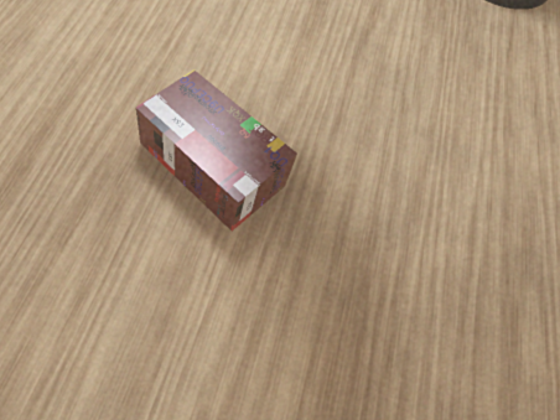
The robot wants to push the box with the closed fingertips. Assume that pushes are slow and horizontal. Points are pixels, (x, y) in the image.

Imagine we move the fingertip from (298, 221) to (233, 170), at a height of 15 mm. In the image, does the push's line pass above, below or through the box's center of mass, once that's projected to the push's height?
Through it

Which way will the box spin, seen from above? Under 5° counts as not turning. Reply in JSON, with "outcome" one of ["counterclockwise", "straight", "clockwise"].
{"outcome": "straight"}
